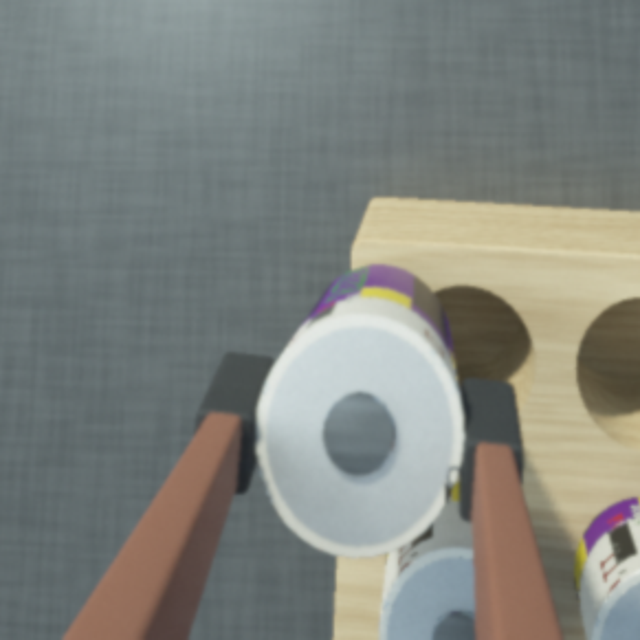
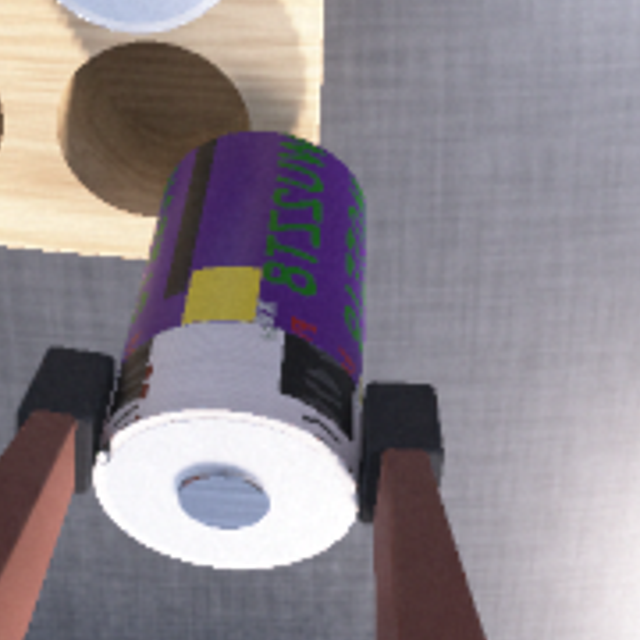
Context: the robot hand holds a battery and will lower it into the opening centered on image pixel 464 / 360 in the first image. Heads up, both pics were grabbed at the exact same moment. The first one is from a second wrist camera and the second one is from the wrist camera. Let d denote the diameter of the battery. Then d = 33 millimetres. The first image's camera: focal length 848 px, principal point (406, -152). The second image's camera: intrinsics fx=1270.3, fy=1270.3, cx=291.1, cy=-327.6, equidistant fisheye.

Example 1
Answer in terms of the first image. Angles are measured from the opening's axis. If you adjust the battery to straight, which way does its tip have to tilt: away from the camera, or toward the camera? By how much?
Toward the camera, 10 degrees
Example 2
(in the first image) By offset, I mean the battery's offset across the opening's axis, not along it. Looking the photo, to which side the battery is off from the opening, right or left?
Left
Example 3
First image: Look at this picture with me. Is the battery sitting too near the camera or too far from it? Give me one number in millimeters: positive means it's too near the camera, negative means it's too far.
+6.2 mm
